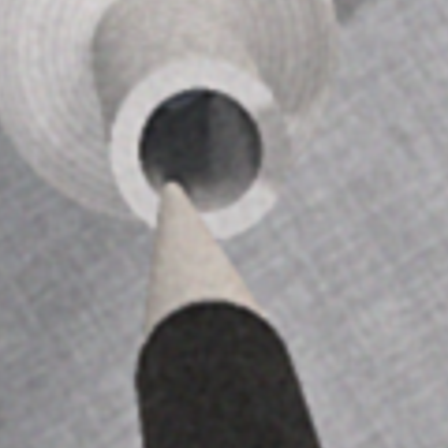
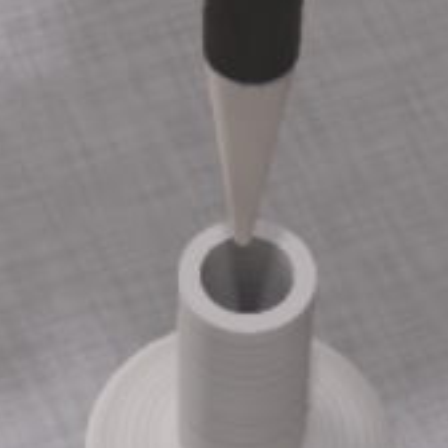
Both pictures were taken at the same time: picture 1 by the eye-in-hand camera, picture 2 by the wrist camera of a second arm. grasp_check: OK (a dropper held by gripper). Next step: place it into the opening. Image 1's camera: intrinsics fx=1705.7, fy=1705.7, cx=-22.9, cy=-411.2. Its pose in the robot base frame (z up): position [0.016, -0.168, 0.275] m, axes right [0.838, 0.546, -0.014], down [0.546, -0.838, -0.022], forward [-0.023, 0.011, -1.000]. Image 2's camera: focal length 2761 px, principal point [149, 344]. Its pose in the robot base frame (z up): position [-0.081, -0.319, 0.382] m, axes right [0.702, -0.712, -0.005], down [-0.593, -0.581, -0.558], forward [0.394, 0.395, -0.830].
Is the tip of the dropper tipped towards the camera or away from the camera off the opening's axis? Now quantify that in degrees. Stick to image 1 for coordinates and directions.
0°
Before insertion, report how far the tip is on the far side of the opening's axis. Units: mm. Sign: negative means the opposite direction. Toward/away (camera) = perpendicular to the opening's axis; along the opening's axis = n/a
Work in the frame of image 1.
-1
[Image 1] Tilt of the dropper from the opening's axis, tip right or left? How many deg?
Right, 1°
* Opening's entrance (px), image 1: [200, 150]
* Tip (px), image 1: [171, 194]
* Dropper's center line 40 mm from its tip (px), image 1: [226, 429]
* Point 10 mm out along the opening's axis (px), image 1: [214, 187]
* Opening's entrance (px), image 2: [247, 274]
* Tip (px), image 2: [242, 238]
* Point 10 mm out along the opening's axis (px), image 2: [249, 222]
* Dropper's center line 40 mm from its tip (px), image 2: [253, 5]
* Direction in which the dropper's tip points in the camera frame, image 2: [0.00, 0.54, 0.84]
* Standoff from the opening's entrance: 12 mm
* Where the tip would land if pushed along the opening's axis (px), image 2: [240, 300]
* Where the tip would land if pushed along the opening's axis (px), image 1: [158, 149]
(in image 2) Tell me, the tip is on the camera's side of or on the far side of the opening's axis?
Camera's side
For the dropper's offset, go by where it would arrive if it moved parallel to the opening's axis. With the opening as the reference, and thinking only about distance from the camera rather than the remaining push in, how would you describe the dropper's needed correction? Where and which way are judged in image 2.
Further from the camera
